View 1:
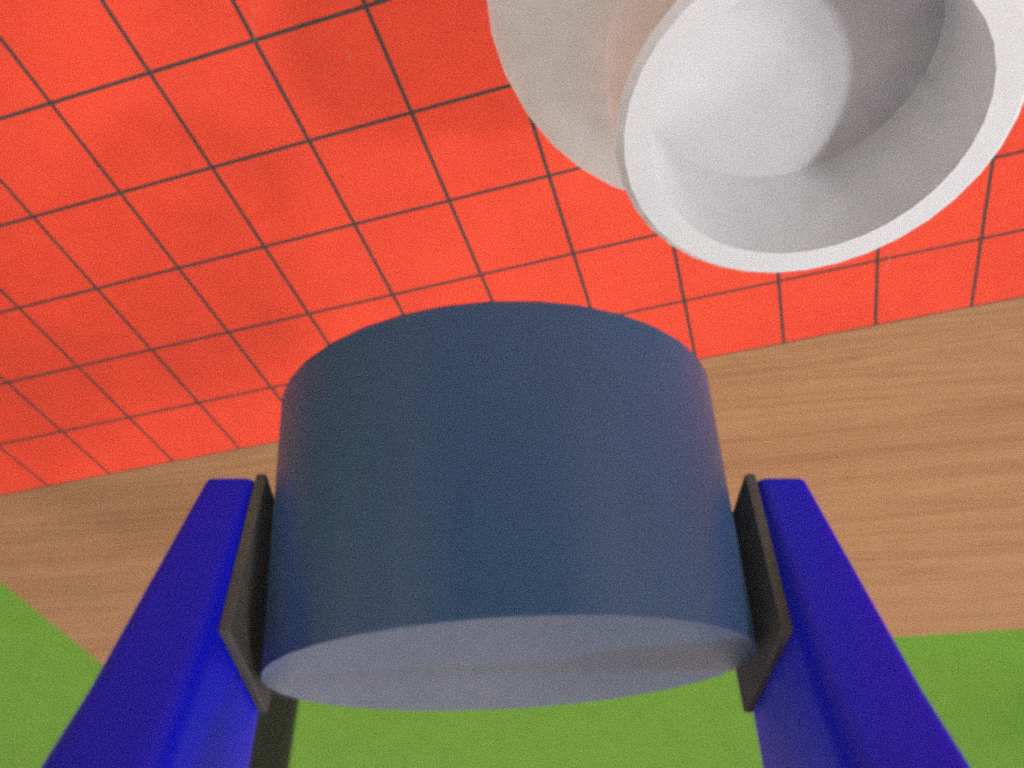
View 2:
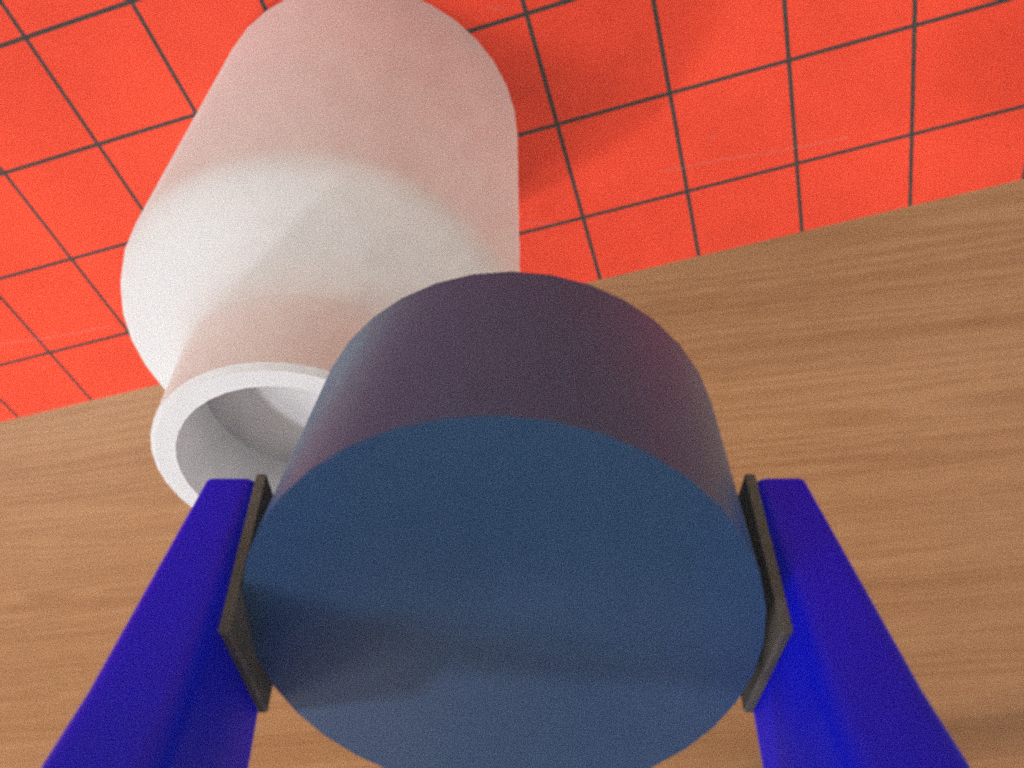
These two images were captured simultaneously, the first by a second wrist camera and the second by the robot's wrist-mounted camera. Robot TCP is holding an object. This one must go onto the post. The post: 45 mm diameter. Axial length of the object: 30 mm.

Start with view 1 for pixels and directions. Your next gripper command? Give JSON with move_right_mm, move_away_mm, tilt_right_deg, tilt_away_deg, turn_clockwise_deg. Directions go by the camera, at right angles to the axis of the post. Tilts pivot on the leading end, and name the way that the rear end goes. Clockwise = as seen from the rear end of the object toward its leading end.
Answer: {"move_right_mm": 41.3, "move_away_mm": -16.6, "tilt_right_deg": 0, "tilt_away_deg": -13, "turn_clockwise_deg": 0}
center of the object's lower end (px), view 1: (496, 416)
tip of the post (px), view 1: (817, 126)
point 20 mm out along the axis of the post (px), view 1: (865, 242)
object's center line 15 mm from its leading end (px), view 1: (503, 536)
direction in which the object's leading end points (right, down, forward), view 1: [-0.05, -0.88, 0.46]
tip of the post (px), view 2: (291, 467)
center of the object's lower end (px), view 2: (514, 455)
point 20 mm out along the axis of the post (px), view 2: (267, 570)
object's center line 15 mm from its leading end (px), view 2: (508, 533)
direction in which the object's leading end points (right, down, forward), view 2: [0.05, -0.52, 0.85]
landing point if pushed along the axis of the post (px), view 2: (513, 347)
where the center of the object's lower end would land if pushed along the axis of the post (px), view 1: (497, 297)
